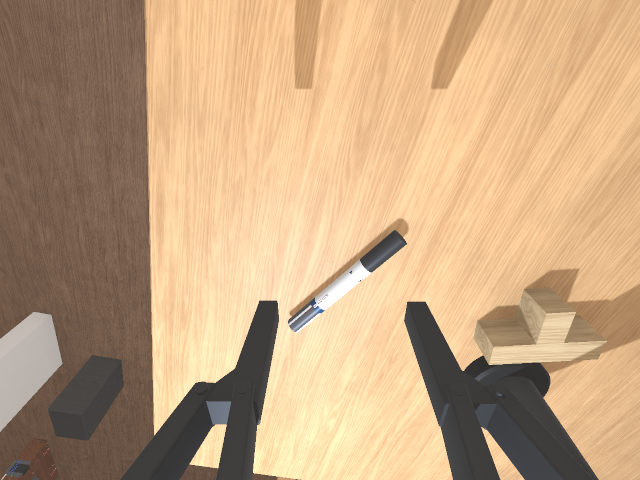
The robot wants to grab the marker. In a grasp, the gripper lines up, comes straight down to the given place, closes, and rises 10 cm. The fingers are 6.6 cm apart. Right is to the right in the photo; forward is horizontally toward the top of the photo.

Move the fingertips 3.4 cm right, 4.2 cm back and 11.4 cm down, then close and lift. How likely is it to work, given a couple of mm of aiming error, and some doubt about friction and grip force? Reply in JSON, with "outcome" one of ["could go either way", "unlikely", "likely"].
{"outcome": "likely"}
